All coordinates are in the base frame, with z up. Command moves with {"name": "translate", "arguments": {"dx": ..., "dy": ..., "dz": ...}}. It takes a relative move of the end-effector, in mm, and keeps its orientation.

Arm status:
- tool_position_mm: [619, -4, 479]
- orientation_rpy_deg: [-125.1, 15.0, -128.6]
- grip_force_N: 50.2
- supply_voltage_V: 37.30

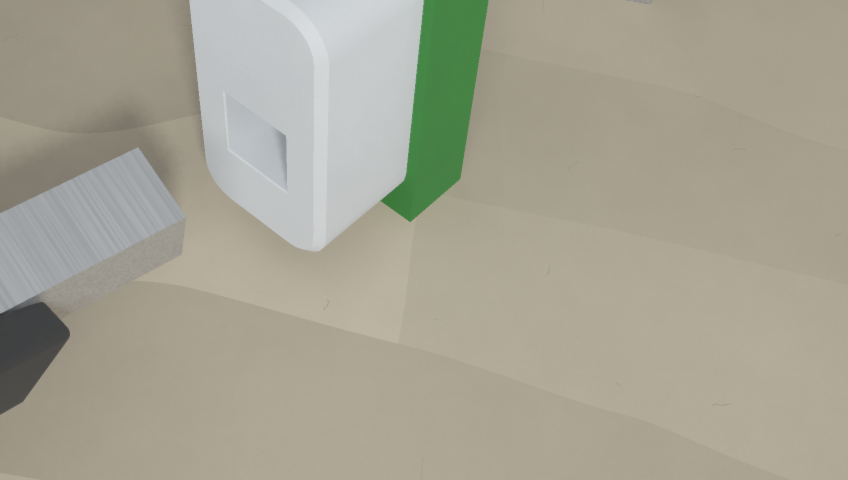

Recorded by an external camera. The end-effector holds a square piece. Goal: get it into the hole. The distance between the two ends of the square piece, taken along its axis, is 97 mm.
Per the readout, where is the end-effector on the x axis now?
619
